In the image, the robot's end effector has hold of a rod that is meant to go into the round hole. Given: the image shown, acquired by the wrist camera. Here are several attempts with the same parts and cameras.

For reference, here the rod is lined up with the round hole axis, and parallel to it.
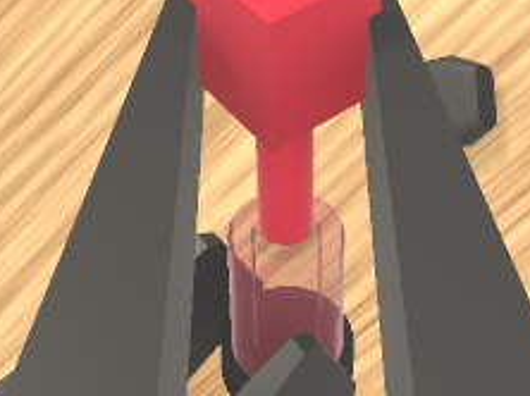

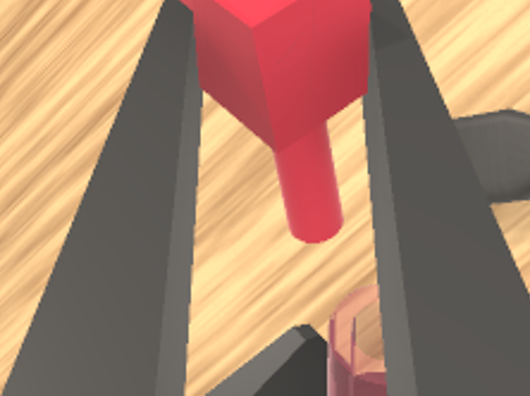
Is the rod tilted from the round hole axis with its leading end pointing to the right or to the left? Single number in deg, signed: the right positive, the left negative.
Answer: 8

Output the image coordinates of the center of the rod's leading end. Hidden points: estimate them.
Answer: x=316, y=225
